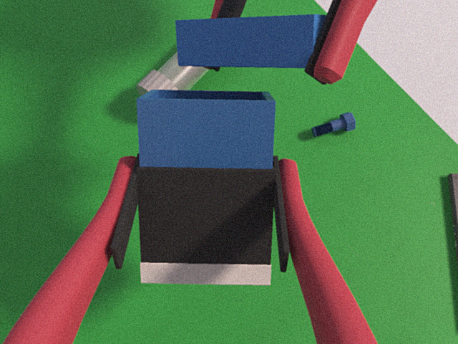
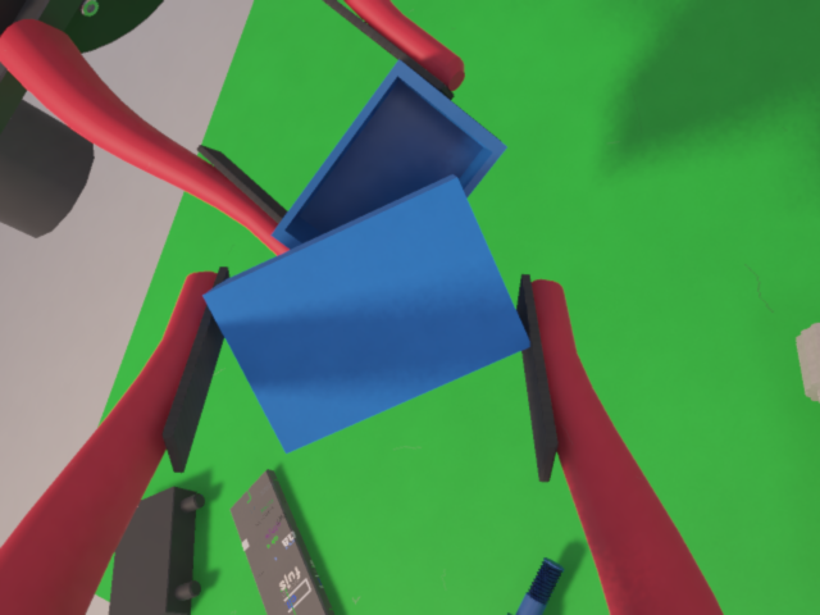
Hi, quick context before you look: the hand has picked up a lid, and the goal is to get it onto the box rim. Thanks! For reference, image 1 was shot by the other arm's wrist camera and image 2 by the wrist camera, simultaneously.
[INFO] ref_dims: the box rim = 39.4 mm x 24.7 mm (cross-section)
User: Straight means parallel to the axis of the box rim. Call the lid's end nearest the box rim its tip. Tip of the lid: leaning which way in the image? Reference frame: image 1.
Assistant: Right
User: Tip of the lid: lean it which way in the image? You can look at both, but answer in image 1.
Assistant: Left
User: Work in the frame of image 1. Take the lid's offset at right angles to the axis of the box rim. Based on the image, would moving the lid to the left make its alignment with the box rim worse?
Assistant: No
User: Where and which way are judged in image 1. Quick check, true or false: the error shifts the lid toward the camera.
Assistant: False
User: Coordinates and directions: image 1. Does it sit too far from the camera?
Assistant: Yes.
